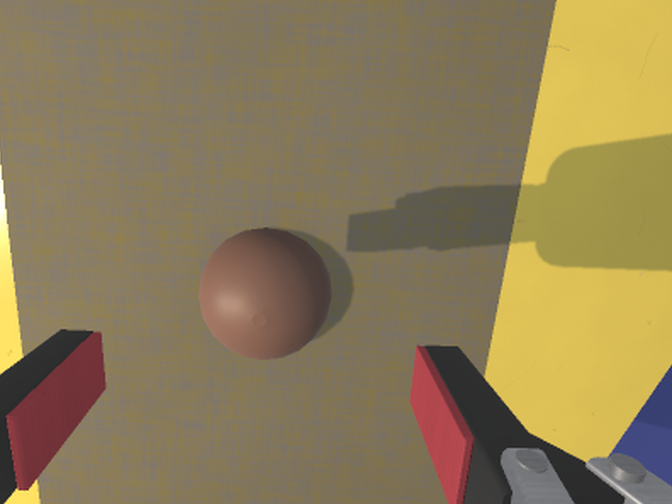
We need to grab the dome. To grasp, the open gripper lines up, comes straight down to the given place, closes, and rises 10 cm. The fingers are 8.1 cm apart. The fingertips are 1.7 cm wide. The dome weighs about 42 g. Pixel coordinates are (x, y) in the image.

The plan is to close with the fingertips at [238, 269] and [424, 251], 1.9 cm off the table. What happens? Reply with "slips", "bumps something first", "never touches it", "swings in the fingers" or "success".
bumps something first
